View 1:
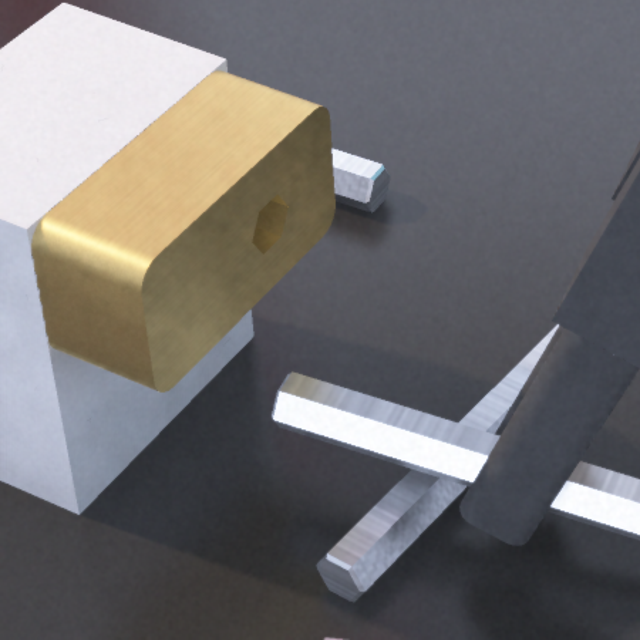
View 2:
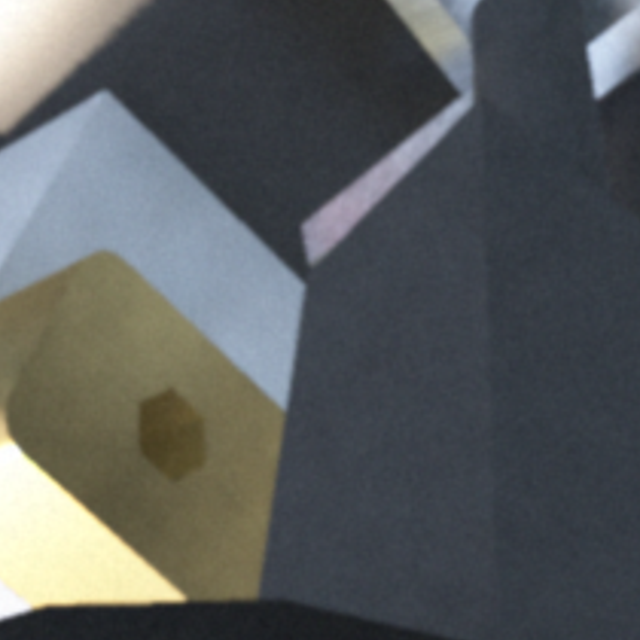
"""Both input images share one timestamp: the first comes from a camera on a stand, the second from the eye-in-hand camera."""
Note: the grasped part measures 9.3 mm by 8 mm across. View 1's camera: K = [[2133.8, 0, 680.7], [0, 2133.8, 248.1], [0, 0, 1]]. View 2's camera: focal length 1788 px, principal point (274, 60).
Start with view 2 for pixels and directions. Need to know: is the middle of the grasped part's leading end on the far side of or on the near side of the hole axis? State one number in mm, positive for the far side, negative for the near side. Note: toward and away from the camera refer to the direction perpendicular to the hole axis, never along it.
+28
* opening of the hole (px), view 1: (270, 224)
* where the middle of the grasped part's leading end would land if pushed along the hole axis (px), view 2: (305, 264)
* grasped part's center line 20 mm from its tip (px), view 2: (451, 160)
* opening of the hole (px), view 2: (172, 434)
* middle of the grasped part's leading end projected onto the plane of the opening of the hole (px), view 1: (260, 389)
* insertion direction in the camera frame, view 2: [-0.68, 0.38, 0.63]
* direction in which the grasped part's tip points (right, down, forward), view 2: [-0.58, 0.53, 0.61]
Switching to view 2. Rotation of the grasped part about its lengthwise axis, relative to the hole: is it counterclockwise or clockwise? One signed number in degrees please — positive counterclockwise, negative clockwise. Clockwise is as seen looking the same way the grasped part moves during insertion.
0
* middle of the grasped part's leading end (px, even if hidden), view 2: (331, 253)
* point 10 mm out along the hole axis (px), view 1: (327, 245)
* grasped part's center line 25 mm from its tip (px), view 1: (432, 445)
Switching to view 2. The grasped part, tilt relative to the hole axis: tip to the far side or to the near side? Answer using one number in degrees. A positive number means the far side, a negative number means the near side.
+1
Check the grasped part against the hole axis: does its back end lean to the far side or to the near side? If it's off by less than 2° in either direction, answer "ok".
ok
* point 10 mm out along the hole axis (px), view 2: (241, 408)
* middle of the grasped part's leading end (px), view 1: (282, 398)
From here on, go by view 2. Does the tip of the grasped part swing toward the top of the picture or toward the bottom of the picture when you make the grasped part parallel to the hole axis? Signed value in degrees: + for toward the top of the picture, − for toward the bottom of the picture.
+11
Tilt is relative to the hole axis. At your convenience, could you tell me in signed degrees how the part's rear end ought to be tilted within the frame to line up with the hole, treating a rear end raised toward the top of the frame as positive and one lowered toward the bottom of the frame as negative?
-11°
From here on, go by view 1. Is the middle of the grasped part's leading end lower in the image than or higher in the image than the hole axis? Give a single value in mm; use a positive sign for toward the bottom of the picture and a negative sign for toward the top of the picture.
+24
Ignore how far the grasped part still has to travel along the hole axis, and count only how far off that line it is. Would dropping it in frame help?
No
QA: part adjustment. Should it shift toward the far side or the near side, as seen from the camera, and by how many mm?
Near side, 17 mm
